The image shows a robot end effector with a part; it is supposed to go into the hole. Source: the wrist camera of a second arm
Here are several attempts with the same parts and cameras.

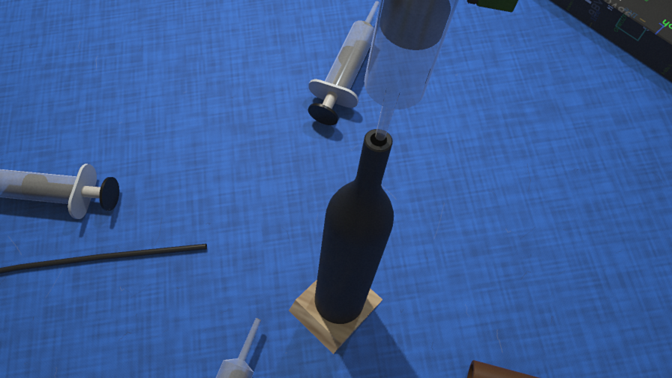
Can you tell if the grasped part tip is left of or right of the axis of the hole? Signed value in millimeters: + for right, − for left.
0.2

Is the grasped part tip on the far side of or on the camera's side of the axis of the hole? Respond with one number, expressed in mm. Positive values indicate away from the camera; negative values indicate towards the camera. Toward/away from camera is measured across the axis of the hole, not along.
0.3

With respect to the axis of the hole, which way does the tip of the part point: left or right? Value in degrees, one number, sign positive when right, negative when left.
-1
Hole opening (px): [378, 139]
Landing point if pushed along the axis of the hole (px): [379, 139]
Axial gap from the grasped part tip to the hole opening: 1.2 mm

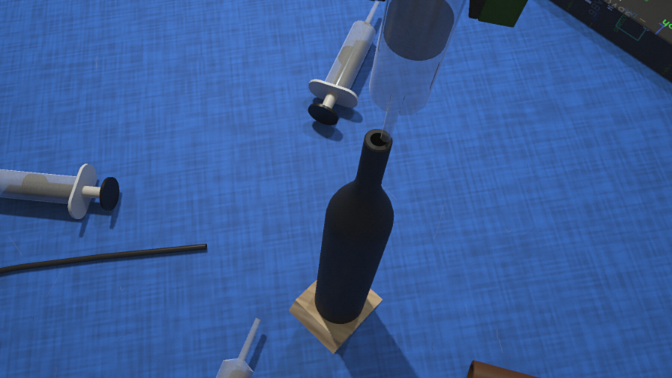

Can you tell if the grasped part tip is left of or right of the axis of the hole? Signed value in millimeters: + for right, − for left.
1.8

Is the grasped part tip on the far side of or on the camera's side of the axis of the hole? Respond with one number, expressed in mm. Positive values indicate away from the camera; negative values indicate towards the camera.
1.0
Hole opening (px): [378, 139]
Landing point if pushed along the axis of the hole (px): [385, 138]
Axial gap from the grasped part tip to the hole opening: 0.3 mm

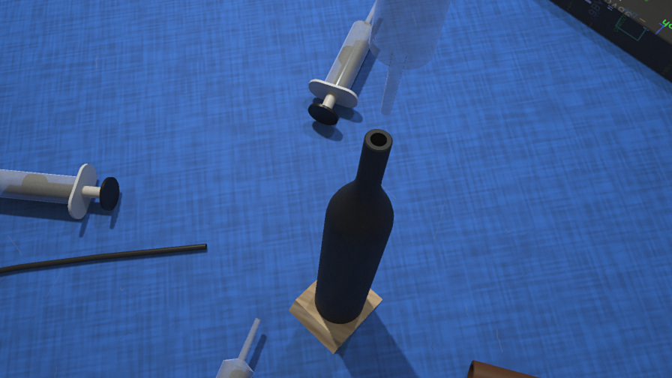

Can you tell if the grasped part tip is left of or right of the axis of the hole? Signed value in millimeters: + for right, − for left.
0.0

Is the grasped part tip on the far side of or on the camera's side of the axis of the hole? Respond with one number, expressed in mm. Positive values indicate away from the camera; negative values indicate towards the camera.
0.0

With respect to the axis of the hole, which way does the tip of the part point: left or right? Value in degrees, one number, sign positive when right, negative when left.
0
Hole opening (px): [378, 139]
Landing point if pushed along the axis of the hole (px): [378, 139]
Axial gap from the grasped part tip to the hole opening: 12.5 mm

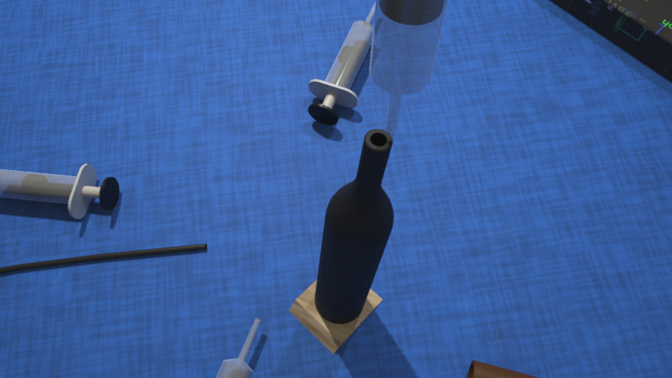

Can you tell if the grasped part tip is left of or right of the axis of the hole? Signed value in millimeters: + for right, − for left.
2.8

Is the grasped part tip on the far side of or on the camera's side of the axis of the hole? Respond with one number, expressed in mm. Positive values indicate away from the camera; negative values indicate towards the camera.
1.1

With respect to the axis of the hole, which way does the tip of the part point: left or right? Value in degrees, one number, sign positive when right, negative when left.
4
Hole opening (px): [378, 139]
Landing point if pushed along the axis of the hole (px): [388, 139]
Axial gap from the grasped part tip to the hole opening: 2.7 mm

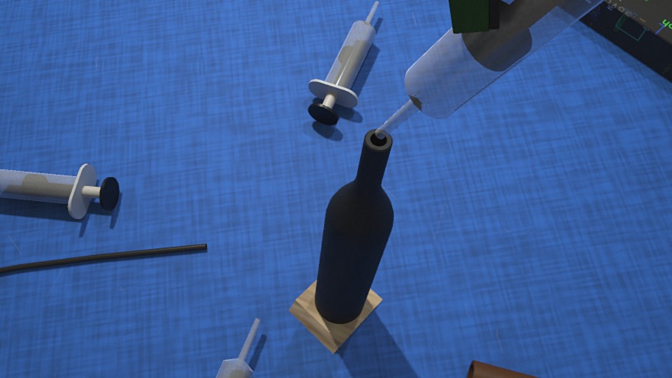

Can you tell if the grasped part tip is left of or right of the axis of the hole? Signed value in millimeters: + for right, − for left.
-0.1

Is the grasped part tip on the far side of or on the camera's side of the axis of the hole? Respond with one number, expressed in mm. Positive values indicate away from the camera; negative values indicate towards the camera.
-1.8

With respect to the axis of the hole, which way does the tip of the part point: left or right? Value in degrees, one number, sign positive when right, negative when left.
-24
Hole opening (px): [378, 139]
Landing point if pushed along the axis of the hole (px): [377, 144]
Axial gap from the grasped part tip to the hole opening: 4.6 mm

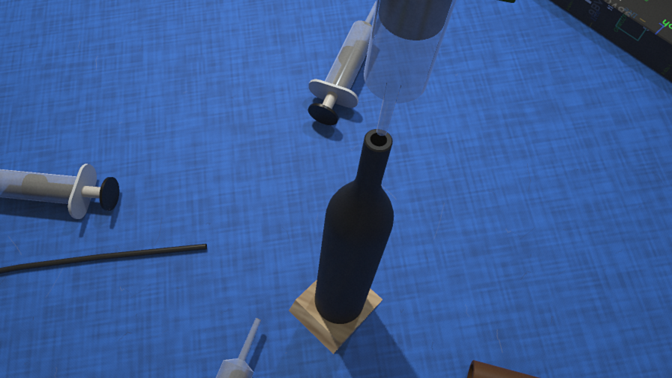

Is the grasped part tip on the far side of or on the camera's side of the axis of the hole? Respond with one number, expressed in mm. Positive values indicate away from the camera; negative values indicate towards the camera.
-1.8
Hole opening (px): [378, 139]
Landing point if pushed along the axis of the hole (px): [378, 144]
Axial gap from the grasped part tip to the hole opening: 6.0 mm

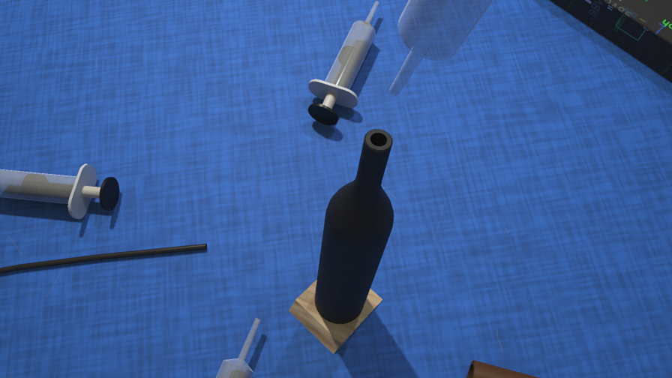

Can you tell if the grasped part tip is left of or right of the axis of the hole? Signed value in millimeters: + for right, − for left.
1.0

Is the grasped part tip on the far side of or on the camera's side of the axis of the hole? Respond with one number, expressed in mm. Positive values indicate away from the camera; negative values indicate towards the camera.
4.5

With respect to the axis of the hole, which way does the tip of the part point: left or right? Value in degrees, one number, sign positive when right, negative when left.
-11
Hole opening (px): [378, 139]
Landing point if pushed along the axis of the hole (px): [385, 128]
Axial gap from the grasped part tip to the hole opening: 15.7 mm

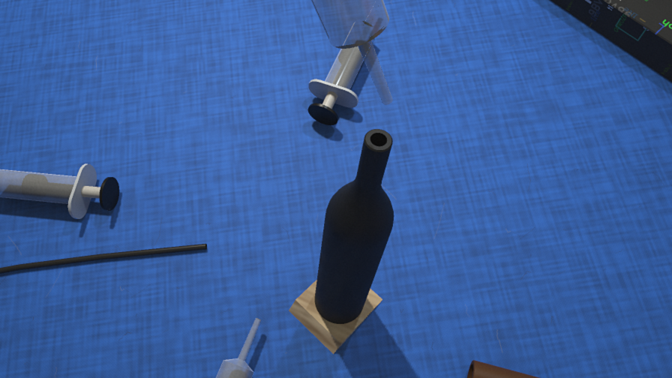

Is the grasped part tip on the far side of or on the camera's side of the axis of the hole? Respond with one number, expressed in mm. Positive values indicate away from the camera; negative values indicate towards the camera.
3.3

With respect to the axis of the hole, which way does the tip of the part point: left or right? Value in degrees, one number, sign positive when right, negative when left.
28
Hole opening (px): [378, 139]
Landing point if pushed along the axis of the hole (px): [380, 130]
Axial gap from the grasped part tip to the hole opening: 12.6 mm
